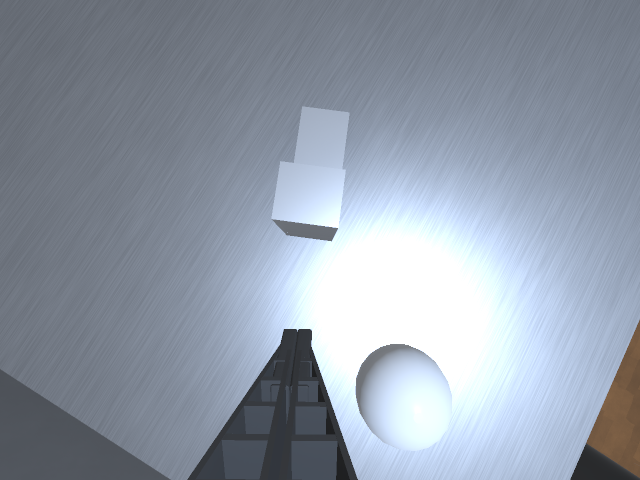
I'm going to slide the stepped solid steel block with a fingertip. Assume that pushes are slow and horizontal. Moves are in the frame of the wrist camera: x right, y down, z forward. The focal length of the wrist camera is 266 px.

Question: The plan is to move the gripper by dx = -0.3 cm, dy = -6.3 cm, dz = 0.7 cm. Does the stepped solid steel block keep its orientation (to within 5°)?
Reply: No.
